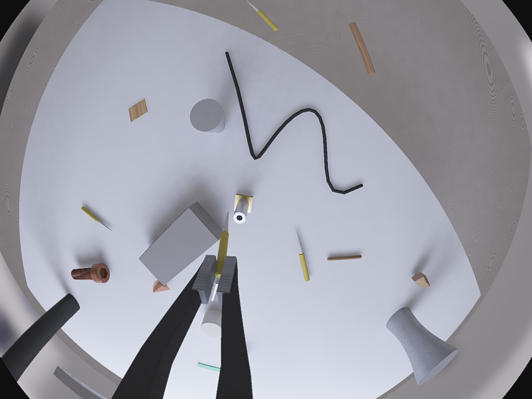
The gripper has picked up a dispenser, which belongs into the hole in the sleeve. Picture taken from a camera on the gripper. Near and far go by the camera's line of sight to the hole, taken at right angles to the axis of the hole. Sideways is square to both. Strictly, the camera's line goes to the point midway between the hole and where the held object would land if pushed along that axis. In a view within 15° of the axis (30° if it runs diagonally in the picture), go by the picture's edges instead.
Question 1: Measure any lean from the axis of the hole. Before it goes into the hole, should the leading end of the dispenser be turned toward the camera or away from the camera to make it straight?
away
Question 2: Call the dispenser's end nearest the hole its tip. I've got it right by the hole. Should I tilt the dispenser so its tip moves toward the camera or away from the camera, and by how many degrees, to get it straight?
Tip away from the camera, 6°
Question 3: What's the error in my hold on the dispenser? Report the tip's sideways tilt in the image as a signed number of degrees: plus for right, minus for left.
-7°
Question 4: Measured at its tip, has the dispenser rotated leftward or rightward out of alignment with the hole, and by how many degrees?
Leftward, 7°
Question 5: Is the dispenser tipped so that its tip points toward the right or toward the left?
Its tip points toward the left.
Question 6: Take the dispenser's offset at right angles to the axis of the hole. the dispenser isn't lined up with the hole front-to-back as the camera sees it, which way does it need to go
back, away from the camera
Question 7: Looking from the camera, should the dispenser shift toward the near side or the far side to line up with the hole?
Far side
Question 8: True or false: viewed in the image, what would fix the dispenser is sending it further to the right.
True
